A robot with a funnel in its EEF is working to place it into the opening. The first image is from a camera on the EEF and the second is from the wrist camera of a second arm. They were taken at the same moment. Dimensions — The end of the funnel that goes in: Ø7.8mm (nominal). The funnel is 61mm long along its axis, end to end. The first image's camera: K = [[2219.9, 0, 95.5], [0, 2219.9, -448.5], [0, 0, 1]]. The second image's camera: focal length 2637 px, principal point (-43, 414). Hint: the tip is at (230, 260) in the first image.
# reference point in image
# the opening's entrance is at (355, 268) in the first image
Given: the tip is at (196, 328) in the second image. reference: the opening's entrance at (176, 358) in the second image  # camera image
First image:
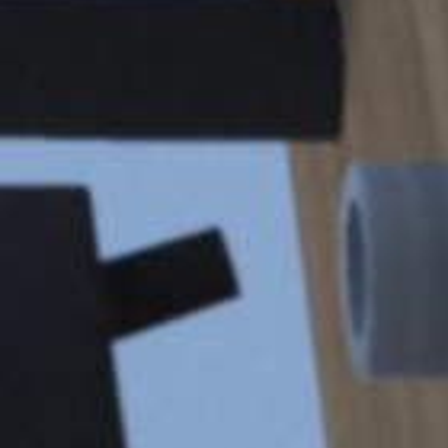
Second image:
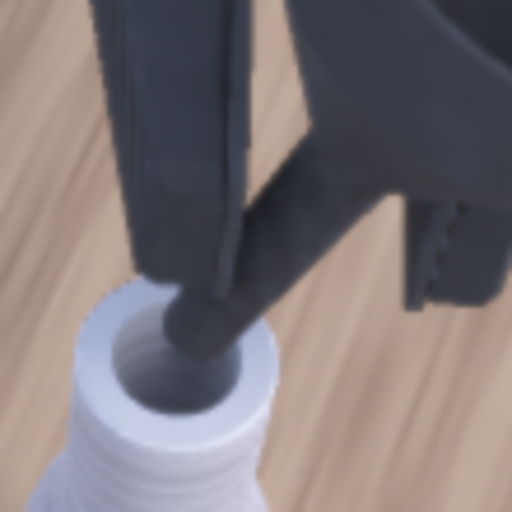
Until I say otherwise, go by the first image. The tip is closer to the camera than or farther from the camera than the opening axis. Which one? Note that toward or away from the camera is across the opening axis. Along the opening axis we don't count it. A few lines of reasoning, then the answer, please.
The first image: tip at (230, 260), opening at (355, 268)
The second image: tip at (196, 328), opening at (176, 358)
Let g be the gap along the axis, d the offset away from the first image's camera, and s the offset downward in the first image
s ≈ -0.7 mm
In the first image it looks 10.8 mm out along the axis: 0.99 g + 0.15 d = 10.8
In the second image it looks 2.7 mm out along the axis: 0.49 g - 0.69 d + 0.53 s = 2.7
Solving: g = 10.5 mm, d = 3.0 mm
Answer: farther
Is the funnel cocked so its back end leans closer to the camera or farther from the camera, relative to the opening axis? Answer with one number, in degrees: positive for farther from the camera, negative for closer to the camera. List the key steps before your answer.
If it were straight, the funnel would be seen about 85° from end-on
It's seen about 94° from end-on
Its back end leans 94 - 85 = 9° farther from the camera, so its tip points closer to the camera
Answer: 9
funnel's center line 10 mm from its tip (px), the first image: (120, 297)
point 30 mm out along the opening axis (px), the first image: (3, 270)
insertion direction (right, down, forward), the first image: [1.00, 0.01, 0.04]
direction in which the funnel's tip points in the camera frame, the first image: [0.95, -0.32, -0.03]
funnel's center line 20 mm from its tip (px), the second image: (304, 209)
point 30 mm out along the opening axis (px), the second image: (207, 170)
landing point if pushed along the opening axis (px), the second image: (186, 388)
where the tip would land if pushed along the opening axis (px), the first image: (349, 260)
